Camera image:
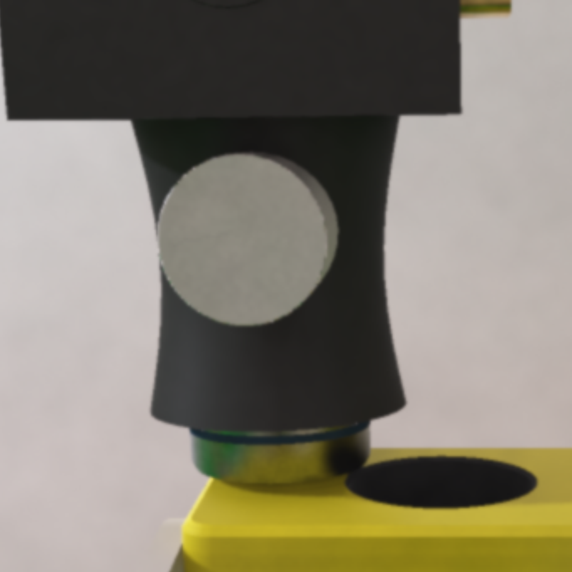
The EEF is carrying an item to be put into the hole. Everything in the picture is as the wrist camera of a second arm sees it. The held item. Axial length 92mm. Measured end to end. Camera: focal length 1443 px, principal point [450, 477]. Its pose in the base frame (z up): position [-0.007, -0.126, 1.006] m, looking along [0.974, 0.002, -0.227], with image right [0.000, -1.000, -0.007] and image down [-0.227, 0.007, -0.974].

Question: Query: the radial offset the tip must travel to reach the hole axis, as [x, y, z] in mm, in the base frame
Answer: [-3.6, -17.9, -0.3]

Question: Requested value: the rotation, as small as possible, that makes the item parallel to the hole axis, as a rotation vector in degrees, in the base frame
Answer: [1, -2, 0]

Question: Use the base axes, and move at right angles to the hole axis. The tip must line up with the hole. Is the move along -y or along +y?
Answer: -y

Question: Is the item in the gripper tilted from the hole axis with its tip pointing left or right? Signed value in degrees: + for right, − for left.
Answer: 1

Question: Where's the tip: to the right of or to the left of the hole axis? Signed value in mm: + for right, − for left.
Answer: -17.6

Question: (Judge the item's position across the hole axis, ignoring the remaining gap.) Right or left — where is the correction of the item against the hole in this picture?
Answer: Right

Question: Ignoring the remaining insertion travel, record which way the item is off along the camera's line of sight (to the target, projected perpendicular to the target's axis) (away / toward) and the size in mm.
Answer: Away, 4.7 mm

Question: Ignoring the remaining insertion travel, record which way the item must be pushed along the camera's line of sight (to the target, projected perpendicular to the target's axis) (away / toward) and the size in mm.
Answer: Toward, 4.7 mm

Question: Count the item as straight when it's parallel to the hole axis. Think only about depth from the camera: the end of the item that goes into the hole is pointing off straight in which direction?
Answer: Toward the camera

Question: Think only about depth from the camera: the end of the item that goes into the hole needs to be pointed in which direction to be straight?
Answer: Away from the camera

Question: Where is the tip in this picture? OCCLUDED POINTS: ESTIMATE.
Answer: [282, 462]

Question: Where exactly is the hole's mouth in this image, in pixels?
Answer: [441, 480]

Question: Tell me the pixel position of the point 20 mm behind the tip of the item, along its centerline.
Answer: [274, 283]

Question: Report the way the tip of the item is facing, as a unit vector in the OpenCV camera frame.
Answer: [0.02, 0.97, 0.24]

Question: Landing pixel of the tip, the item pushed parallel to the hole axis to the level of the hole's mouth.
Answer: [282, 471]
